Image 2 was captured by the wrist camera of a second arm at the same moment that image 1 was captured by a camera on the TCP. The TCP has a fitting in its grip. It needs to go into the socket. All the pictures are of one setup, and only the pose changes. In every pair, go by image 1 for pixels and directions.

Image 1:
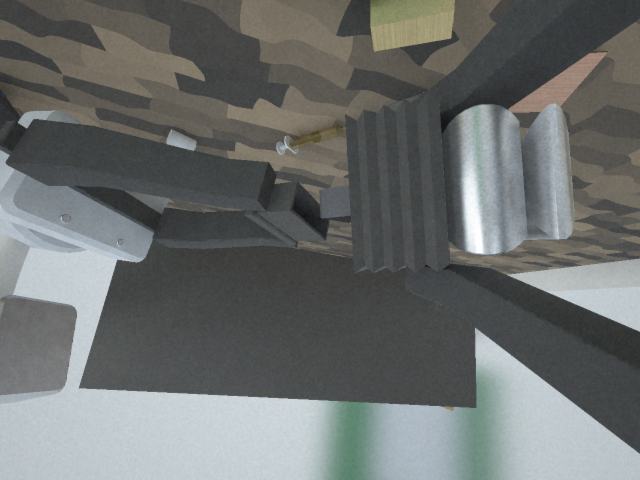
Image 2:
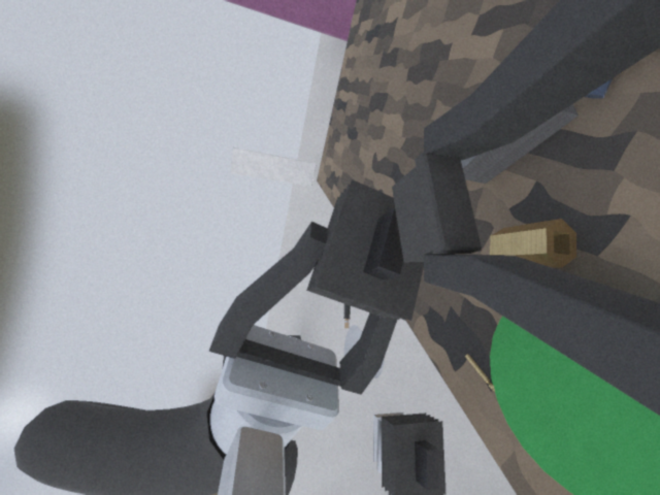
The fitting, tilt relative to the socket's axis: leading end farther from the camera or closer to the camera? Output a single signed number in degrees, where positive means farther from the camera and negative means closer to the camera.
-6

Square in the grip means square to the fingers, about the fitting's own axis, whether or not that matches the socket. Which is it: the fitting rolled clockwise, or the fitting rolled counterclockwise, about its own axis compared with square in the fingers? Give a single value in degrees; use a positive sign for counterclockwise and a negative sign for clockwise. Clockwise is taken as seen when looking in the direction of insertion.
0

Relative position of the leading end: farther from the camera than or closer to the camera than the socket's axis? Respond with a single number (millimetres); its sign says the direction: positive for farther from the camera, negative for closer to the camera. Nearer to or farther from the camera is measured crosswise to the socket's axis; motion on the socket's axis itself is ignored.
-3.2

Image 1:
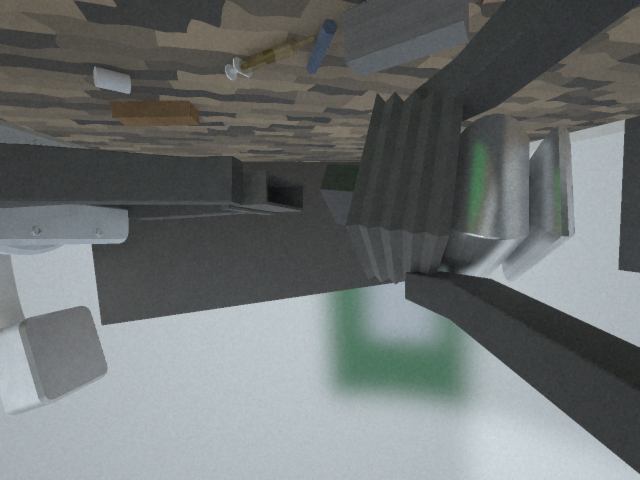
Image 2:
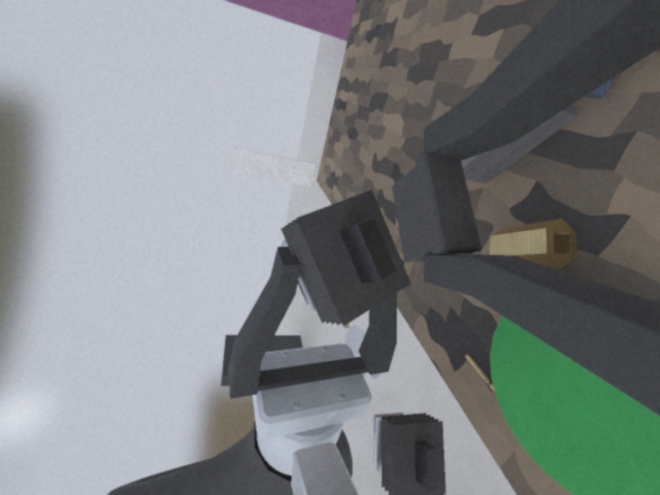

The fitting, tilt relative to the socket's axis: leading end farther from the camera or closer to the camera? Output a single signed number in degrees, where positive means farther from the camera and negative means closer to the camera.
-6

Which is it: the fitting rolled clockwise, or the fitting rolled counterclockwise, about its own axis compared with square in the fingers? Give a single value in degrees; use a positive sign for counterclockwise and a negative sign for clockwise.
-23

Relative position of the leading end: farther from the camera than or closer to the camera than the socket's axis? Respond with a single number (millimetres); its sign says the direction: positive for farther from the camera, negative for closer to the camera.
-4.3

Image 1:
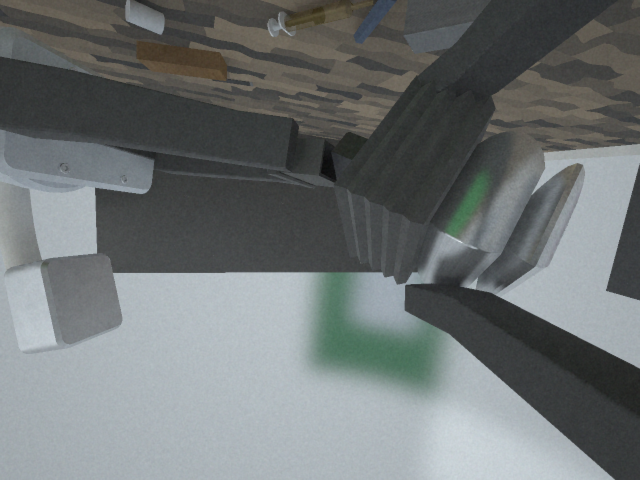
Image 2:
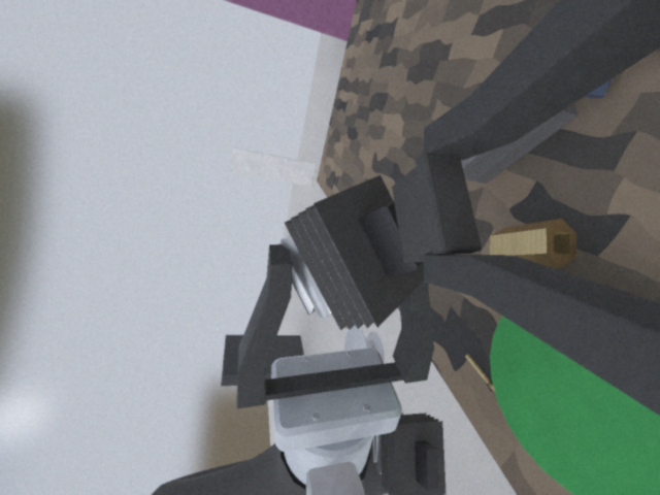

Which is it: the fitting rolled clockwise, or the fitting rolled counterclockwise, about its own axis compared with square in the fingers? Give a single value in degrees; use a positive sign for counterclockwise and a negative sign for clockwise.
-28

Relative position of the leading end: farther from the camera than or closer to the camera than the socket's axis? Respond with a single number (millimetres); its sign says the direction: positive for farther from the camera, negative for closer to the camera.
-2.7
